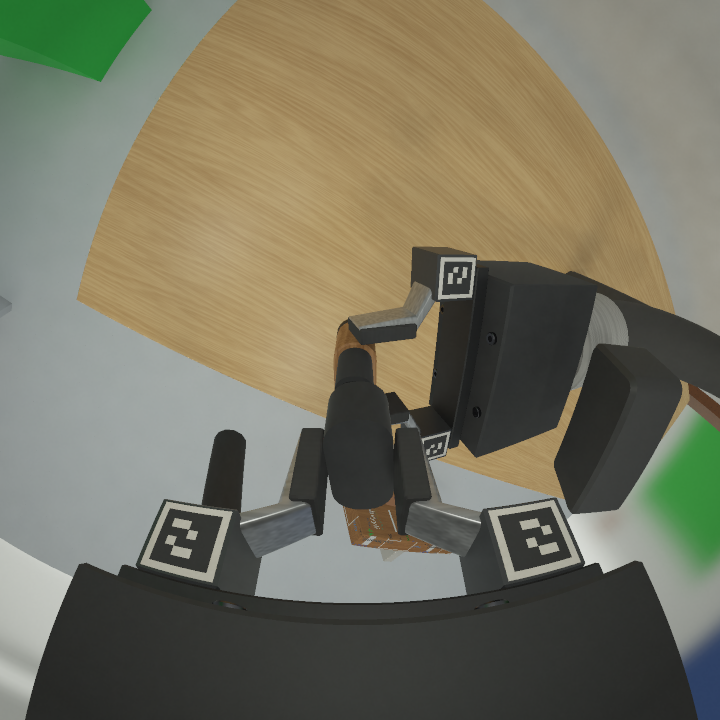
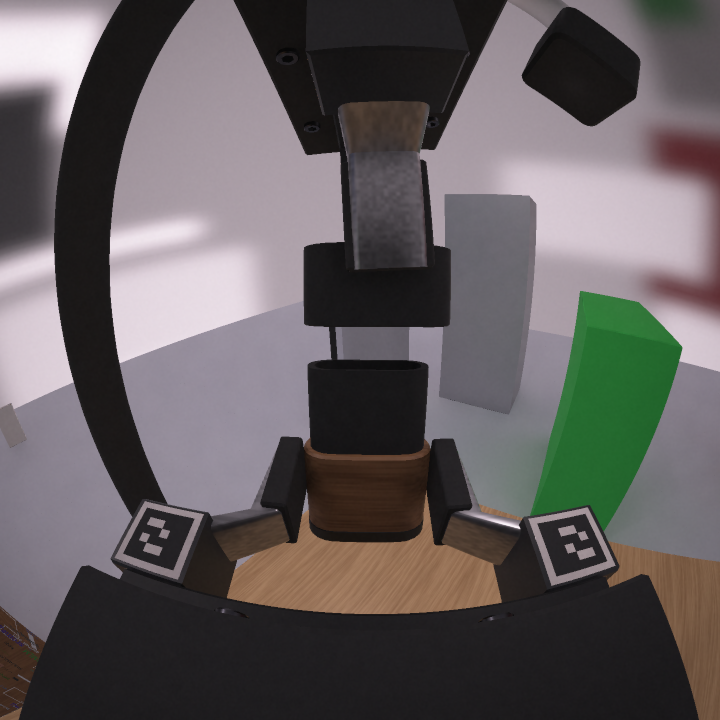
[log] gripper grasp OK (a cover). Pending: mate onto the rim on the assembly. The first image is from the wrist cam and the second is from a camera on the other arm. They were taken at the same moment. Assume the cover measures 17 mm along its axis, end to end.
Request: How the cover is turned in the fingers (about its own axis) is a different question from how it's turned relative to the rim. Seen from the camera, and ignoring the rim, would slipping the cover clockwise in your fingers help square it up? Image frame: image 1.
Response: Yes
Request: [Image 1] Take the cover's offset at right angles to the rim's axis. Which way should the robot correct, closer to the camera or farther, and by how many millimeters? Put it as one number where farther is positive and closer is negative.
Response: +2.1 mm
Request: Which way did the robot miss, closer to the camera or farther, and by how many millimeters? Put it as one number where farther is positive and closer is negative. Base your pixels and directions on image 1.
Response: -2.1 mm
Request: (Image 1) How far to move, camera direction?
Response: 2.1 mm away from the camera.
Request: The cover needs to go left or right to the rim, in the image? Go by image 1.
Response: Left
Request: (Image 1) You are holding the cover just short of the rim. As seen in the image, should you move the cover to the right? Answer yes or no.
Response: No
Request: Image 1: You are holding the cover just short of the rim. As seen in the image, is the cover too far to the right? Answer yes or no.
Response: Yes
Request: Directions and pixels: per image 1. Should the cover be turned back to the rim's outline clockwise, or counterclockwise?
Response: clockwise
